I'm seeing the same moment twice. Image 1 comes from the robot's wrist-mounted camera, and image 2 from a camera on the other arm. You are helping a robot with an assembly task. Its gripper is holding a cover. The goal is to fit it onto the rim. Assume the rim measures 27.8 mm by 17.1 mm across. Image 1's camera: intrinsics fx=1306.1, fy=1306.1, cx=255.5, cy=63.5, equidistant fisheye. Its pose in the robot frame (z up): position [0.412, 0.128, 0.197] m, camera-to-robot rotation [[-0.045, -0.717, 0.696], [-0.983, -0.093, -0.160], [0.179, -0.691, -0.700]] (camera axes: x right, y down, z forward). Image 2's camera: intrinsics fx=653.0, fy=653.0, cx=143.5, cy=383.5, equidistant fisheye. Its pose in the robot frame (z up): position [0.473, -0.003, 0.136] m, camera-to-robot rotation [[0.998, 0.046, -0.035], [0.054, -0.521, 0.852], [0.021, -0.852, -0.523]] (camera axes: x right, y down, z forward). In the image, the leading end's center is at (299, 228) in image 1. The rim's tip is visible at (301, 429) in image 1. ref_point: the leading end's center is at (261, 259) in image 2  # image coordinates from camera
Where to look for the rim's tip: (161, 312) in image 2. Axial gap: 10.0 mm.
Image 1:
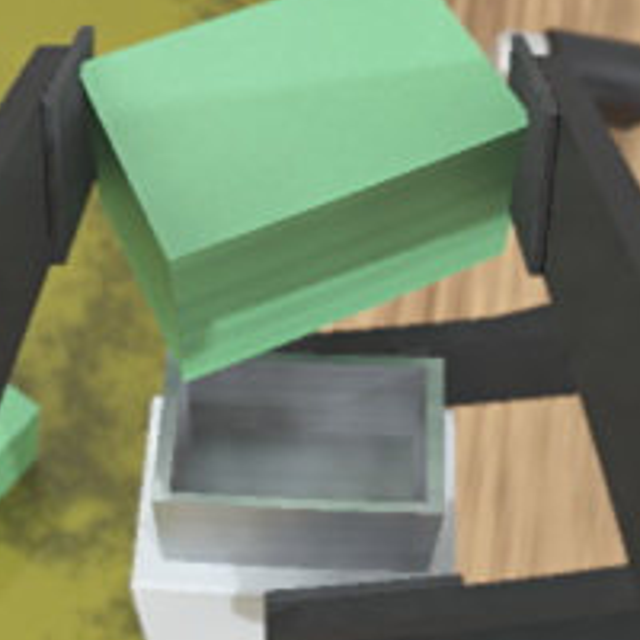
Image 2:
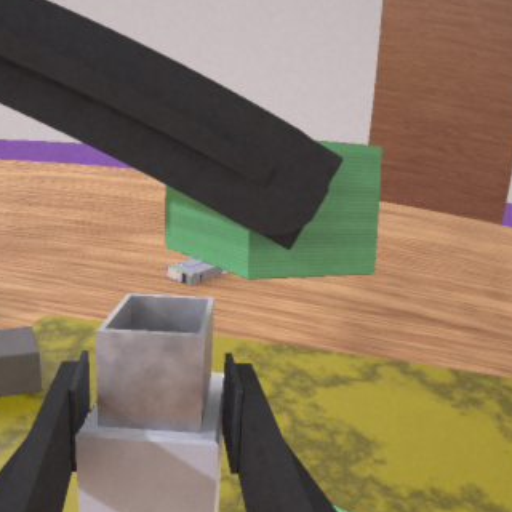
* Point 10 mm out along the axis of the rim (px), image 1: (303, 379)
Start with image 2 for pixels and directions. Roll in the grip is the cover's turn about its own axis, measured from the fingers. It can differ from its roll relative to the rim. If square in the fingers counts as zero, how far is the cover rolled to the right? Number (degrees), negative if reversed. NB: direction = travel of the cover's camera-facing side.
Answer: 26
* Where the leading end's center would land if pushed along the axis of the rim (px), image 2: (258, 315)
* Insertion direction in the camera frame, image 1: [0.01, 0.68, 0.73]
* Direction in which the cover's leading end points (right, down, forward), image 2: [0.00, 0.94, 0.34]
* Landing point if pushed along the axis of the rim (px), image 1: (297, 284)
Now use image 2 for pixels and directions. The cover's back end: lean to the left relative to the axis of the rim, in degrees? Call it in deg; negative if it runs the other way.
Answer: 1
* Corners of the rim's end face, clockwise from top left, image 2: (127, 293), (214, 297), (204, 336), (95, 331)
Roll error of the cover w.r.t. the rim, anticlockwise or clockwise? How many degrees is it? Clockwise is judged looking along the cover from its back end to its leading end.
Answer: 27° anticlockwise
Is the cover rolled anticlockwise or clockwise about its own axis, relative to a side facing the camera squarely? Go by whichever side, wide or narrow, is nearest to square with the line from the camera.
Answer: Anticlockwise
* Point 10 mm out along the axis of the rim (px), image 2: (162, 255)
